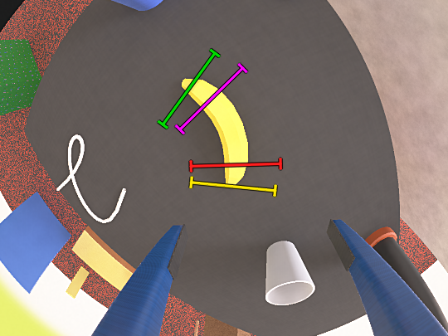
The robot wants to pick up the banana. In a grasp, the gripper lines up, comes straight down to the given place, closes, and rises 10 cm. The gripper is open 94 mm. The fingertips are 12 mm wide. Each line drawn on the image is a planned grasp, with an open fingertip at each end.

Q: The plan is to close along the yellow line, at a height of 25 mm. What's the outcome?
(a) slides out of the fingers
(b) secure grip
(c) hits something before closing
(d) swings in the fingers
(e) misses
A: e
